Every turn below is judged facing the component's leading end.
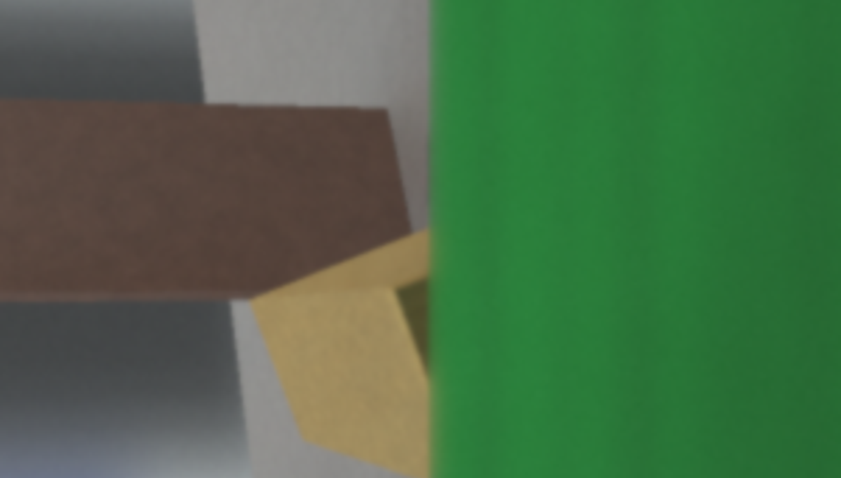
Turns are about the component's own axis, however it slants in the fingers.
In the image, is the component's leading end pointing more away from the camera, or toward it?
Away

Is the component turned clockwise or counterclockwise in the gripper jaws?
Clockwise
